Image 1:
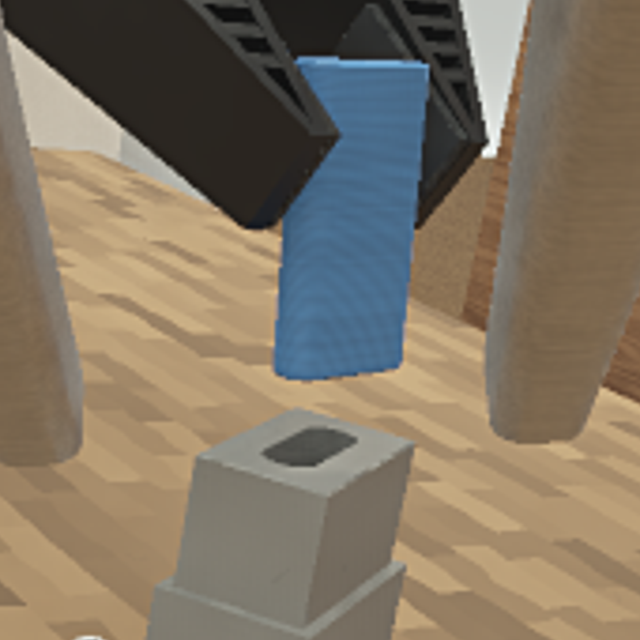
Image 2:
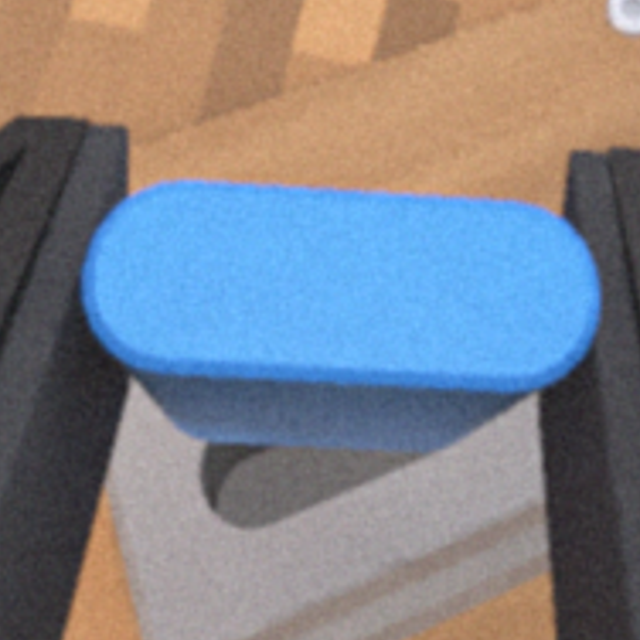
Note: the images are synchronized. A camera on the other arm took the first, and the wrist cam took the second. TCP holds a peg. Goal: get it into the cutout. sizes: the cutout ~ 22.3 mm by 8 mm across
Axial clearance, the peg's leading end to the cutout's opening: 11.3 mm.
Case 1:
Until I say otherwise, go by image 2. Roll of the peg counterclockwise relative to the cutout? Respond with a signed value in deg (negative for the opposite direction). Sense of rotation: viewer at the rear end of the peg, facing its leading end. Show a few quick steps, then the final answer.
Across its leading end, its midline runs from [168, 376] to [473, 392]
Matched to the cutout, that would run from [173, 446] to [463, 325]
So it's rolled about 24° clockwise
Answer: -24
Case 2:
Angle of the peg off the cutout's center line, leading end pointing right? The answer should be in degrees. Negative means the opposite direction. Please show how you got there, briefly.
Leading end at [322, 384]
30 mm back along its center line: [337, 321]
If it were straight, that would be at [317, 253]
The difference has a component of 23.3 px right
At about 20.04 px/mm, that's 23.3 / 20.04 = 1.2 mm
Its rear end leans asin(1.2 / 30) = 2° that way, so its leading end points left
Answer: -2
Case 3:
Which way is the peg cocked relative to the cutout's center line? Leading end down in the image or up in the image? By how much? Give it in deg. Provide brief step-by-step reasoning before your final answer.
Leading end at [322, 384]
30 mm back along its center line: [337, 321]
If it were straight, that would be at [317, 253]
The difference has a component of 66.6 px down in the image
At about 20.55 px/mm, that's 66.6 / 20.55 = 3.2 mm
Its rear end leans asin(3.2 / 30) = 6° that way, so its leading end points up in the image
Answer: 6° up
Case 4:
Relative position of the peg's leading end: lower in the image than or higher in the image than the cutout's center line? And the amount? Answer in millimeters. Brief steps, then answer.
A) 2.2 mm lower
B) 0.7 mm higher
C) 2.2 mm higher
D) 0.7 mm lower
Leading end at [322, 384], cutout at [347, 427]
Gap along the axis ≈ 11.3 mm
Pushed straight in, it lands at [323, 417]
Its miss has a component of 9.9 px up in the image
Scale that way ≈ 14.6 px/mm
Offset = 9.9 / 14.6 = 0.7 mm
Answer: B
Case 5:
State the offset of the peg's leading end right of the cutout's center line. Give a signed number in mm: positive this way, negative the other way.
-1.8
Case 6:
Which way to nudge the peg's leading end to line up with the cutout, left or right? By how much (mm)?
1.8 mm right
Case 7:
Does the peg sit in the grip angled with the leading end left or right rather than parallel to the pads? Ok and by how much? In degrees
2° left
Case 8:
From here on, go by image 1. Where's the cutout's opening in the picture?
[310, 446]
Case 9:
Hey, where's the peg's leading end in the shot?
[337, 370]
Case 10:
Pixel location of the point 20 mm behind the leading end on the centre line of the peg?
[349, 226]
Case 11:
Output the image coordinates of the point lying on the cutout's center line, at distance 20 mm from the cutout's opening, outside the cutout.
[336, 309]
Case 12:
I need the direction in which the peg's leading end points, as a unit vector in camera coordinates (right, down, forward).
[-0.06, 0.95, 0.31]
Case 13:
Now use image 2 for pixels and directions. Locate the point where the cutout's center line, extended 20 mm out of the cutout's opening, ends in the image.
[349, 365]
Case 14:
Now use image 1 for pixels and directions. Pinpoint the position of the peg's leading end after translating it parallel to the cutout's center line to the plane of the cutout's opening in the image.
[323, 447]
